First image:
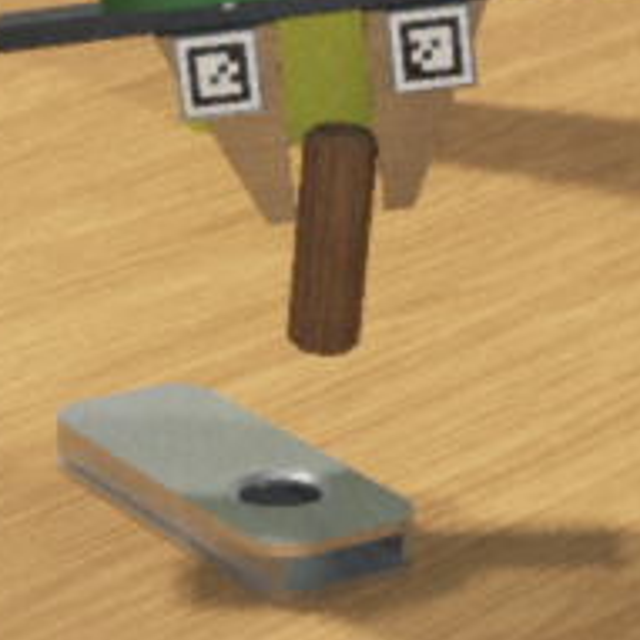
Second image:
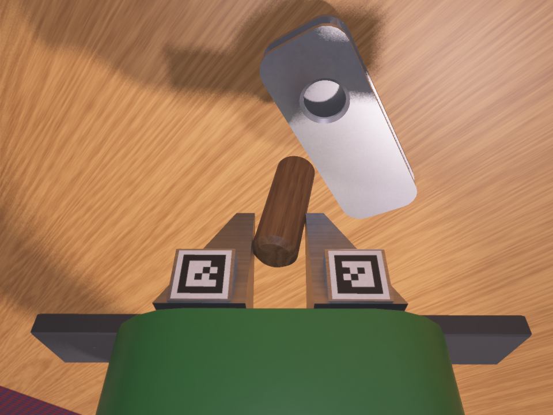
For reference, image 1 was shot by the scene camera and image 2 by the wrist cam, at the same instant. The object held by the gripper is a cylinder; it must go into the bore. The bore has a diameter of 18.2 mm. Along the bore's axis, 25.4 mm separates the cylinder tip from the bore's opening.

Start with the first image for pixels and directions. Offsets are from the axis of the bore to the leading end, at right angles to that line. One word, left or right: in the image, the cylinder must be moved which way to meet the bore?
left

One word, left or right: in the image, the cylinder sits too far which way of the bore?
right

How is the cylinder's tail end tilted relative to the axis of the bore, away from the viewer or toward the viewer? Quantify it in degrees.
toward, 0.3°

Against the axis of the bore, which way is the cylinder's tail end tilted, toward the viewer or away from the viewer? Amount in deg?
toward, 0.3°

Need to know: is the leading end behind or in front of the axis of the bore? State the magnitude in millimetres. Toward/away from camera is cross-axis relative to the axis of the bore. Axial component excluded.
behind, 17 mm

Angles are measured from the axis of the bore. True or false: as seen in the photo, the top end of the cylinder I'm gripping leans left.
False

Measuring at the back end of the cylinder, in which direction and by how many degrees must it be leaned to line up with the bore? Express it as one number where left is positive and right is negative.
+5.2°
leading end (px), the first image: (322, 347)
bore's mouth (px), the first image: (279, 488)
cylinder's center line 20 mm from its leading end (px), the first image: (330, 256)
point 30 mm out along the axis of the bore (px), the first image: (278, 353)
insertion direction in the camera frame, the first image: [0.03, 0.90, 0.43]
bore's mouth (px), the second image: (324, 101)
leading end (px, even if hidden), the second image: (296, 168)
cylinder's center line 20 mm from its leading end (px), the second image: (288, 200)
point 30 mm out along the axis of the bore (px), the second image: (322, 142)
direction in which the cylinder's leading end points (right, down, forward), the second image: [0.20, -0.67, 0.72]
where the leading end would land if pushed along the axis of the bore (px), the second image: (300, 134)
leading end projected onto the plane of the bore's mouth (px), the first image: (323, 459)
